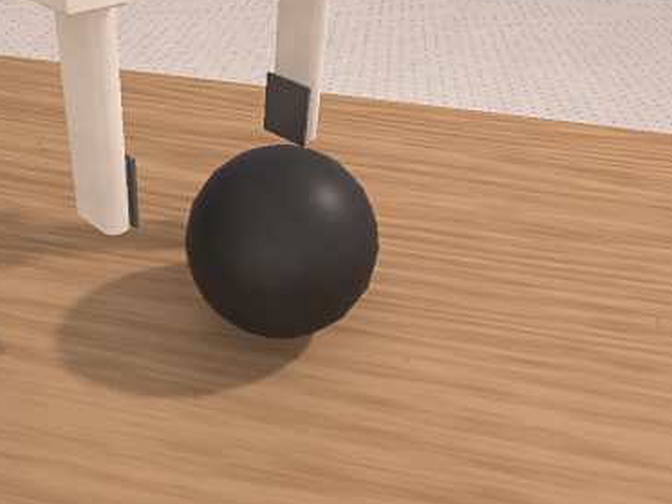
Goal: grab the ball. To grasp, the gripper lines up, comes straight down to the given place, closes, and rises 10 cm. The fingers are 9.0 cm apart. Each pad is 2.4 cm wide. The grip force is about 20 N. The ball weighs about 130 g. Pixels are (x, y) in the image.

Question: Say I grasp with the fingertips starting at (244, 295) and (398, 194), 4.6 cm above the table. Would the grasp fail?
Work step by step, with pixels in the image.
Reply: Way in: clear.
The fingers overlap it by 2.7 cm from their tips.
Width at the pads: 6.8 cm
Once gripped, the pads press on it about 15° from head-on.
Weight: about 130 g
Center of mass: (281, 240), 2.0 cm horizontally from the middle of where it's gripped
The pads can hold that.
Answer: No
